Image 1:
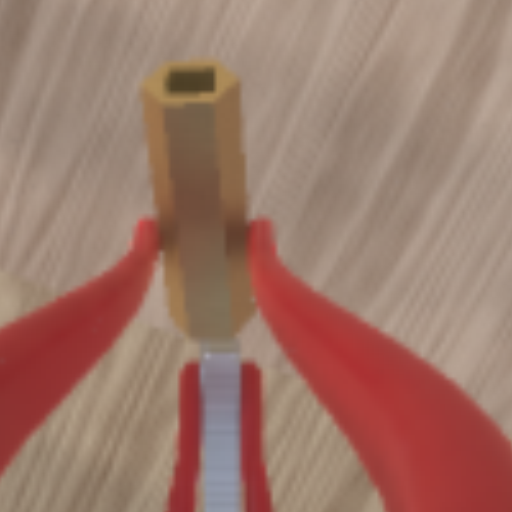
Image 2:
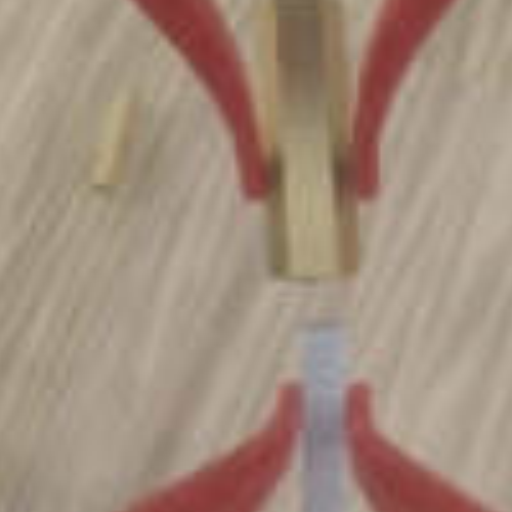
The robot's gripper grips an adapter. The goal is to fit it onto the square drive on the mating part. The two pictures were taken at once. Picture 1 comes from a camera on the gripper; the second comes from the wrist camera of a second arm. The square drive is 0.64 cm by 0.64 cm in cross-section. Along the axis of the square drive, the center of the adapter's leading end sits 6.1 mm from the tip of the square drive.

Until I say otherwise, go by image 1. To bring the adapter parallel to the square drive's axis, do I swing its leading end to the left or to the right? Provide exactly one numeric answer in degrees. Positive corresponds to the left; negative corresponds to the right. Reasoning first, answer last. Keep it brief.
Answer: Leading end at (212, 316)
30 mm back along its center line: (196, 155)
If it were straight, that would be at (210, 154)
The difference has a component of 13.9 px to the left
At about 7.16 px/mm, that's 13.9 / 7.16 = 1.9 mm
Its rear end leans asin(1.9 / 30) = 4° that way, so its leading end points to the right
=> 4
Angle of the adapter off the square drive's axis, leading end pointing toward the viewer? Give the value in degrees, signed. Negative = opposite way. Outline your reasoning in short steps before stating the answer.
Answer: If it were straight, the adapter would be seen about 48° from end-on
It's seen about 49° from end-on
Its rear end leans 49 - 48 = 1° away from the viewer, so its leading end points toward the viewer
=> 1
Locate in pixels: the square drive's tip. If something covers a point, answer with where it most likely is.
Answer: (220, 346)
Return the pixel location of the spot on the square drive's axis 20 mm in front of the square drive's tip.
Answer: (219, 247)
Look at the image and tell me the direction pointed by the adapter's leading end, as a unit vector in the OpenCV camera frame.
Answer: [0.05, 0.83, 0.55]
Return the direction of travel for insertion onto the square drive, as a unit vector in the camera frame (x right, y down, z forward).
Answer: [-0.01, 0.83, 0.55]
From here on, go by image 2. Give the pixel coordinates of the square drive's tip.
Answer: (324, 320)
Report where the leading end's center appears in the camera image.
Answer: (315, 278)
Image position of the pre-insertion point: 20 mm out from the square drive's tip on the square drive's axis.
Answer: (324, 183)
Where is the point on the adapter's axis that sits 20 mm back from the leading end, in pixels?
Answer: (307, 143)
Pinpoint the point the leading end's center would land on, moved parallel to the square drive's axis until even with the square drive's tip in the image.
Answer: (315, 320)
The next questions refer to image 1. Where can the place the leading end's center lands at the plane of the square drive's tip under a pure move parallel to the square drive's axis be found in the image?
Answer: (212, 344)
